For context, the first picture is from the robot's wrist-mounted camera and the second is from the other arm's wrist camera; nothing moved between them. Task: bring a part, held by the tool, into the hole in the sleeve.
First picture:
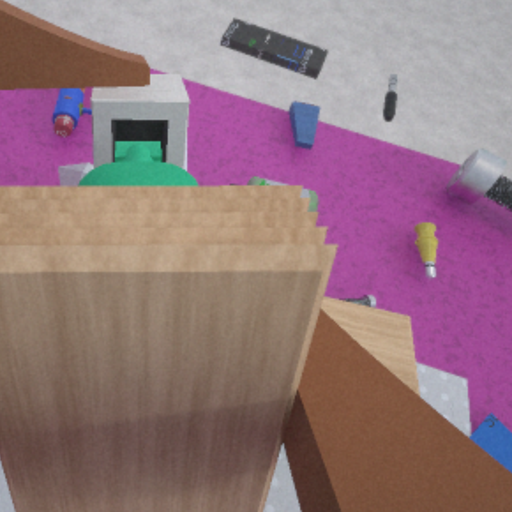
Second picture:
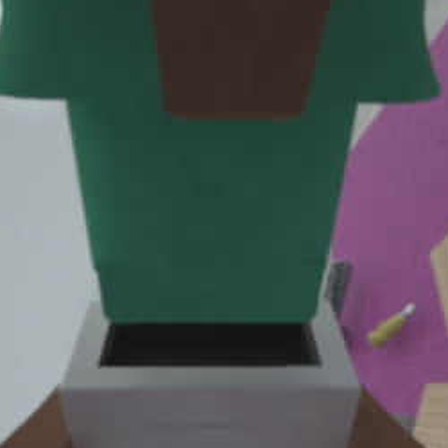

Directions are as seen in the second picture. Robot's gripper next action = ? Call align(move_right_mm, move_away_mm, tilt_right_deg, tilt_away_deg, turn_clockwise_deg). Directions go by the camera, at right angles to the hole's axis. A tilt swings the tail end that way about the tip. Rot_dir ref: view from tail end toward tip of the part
align(0.0, 0.3, -1, 1, 1)
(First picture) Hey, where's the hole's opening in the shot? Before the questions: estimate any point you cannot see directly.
(138, 183)
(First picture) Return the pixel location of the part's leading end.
(138, 196)
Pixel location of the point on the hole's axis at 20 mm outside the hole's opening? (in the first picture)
(141, 223)
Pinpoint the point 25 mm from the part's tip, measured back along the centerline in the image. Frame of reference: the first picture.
(138, 256)
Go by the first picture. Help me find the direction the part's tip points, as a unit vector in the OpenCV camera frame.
[-0.01, -0.55, 0.83]
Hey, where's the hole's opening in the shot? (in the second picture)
(210, 339)
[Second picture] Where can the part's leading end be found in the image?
(210, 303)
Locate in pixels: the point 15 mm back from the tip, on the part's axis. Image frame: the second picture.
(211, 211)
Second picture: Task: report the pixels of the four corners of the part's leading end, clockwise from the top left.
(118, 286), (298, 286), (309, 322), (110, 323)
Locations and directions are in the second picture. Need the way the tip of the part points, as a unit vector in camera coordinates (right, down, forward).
[-0.02, 0.77, 0.64]
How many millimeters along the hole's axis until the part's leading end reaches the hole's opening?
7.1 mm
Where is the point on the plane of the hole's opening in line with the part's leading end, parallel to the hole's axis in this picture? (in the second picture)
(210, 340)
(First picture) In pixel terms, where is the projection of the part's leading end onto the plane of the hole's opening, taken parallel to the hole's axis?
(137, 183)
